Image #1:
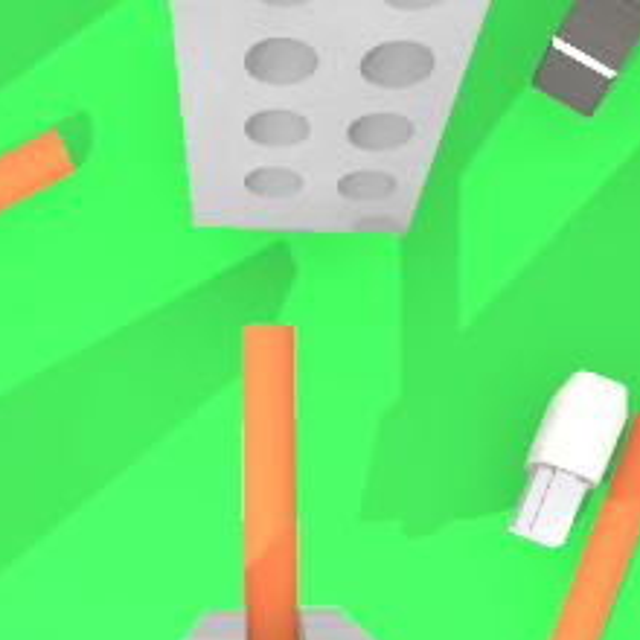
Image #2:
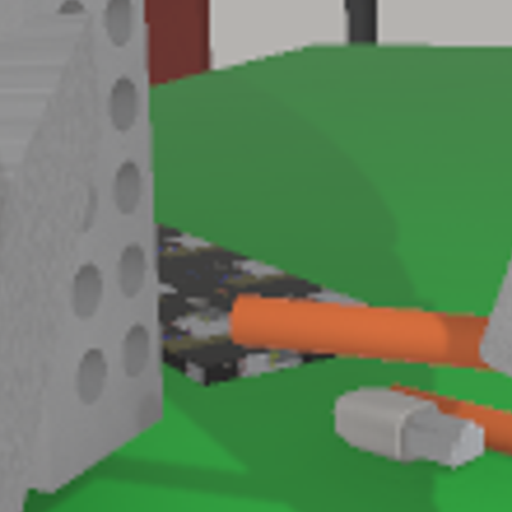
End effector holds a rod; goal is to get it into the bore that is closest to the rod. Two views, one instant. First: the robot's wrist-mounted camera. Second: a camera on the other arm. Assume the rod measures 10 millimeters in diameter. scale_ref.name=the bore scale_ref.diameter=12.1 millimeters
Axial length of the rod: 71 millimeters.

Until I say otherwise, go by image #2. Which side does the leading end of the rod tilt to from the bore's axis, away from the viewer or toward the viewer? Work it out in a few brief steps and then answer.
If it were straight, the rod would be seen about 64° from end-on
It's seen about 69° from end-on
Its tail end leans 69 - 64 = 5° away from the viewer, so its leading end points toward the viewer
Answer: Toward
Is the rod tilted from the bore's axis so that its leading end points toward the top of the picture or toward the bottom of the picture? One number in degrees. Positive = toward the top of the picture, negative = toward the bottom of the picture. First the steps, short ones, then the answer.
Leading end at [239, 319]
30 mm back along its center line: [382, 333]
If it were straight, that would be at [379, 335]
The difference has a component of 2.0 px toward the top of the picture
At about 5.21 px/mm, that's 2.0 / 5.21 = 0.4 mm
Its tail end leans asin(0.4 / 30) = 1° that way, so its leading end points toward the bottom of the picture
Answer: -1
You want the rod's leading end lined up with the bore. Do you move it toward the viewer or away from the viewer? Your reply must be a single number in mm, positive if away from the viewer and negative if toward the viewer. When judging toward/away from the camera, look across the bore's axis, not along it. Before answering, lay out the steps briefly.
Image #2: leading end at [239, 319], bore at [87, 291]
Image #1: leading end at [267, 332], bore at [276, 129]
Let g be the gap along the axis, d the offset away from image #2's camera, and s the offset downward in image #2
s ≈ 2.5 mm
In image #2 it looks 31.2 mm out along the axis: 0.85 g + 0.53 d = 31.2
In image #1 it looks 0.6 mm across the axis (right is positive): 0.95 d - 0.31 s = 0.6
Solving: g = 35.8 mm, d = 1.4 mm
Answer: -1.4
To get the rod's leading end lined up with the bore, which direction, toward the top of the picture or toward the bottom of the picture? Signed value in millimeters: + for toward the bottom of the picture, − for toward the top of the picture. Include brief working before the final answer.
Leading end at [239, 319], bore at [87, 291]
Gap along the axis ≈ 35.9 mm
Pushed straight in, it lands at [89, 303]
Its miss has a component of 11.7 px toward the bottom of the picture
Scale that way ≈ 4.72 px/mm
Offset = 11.7 / 4.72 = 2.5 mm
Answer: -2.5
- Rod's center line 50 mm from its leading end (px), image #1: [271, 601]
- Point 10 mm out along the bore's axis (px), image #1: [273, 184]
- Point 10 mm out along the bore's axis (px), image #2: [127, 295]
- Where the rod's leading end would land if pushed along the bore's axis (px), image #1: [279, 138]
